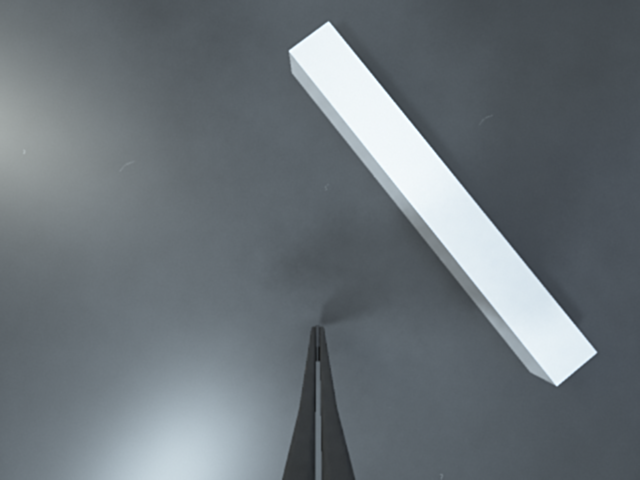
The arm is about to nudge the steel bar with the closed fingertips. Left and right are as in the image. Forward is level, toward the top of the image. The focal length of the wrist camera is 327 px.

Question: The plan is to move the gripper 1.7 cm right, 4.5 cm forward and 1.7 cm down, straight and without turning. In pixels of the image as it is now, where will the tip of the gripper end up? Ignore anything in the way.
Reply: [350, 237]

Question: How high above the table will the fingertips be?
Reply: -0.9 cm

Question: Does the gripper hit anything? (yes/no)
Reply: yes
